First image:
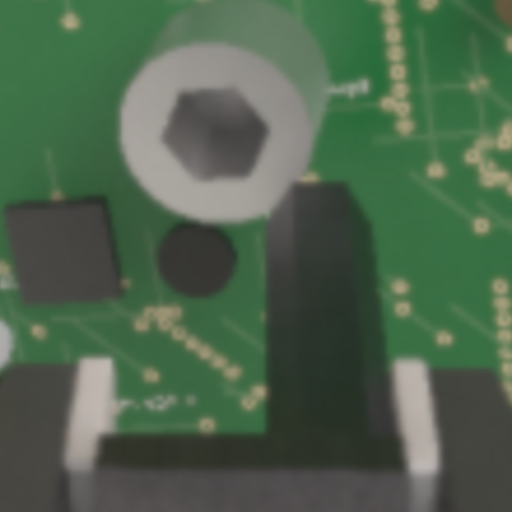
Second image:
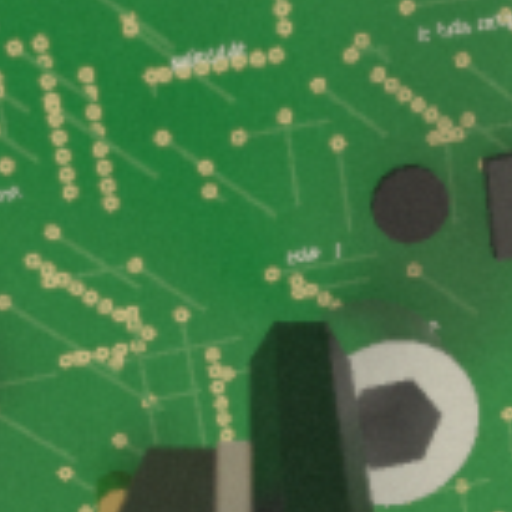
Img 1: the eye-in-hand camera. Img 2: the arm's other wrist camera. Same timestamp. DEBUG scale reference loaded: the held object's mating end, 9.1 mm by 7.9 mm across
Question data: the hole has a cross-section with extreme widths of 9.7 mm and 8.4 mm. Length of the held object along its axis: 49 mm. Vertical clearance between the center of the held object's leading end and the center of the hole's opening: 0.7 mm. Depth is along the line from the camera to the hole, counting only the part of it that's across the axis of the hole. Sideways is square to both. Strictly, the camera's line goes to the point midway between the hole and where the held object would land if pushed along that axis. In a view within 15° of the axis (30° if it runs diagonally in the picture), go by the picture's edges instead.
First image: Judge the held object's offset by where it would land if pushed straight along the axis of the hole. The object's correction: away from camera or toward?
Toward the camera.

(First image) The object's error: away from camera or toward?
Away from the camera.

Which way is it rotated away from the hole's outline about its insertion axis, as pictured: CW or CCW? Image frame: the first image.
CW

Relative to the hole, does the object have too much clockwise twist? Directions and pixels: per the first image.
Yes.

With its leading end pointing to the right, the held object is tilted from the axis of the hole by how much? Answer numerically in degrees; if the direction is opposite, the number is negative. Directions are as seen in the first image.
-8

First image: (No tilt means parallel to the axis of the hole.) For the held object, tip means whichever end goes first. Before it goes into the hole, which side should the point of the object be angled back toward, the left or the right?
It should be angled back toward the right.

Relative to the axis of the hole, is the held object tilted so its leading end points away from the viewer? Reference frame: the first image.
Yes

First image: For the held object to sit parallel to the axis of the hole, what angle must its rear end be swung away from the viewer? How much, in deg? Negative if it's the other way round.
+4

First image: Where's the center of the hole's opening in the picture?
(215, 134)

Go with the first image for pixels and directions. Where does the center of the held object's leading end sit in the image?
(318, 222)

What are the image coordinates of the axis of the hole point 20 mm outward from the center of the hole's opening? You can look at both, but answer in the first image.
(170, 239)

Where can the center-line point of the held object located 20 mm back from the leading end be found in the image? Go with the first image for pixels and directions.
(324, 331)

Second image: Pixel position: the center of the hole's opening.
(392, 424)

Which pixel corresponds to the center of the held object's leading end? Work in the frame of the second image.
(299, 359)

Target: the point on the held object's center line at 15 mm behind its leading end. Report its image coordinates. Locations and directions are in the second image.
(305, 430)

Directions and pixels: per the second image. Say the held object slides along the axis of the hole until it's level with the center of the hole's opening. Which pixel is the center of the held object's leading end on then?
(297, 357)

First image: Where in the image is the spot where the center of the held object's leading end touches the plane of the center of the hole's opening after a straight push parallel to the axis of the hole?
(319, 218)
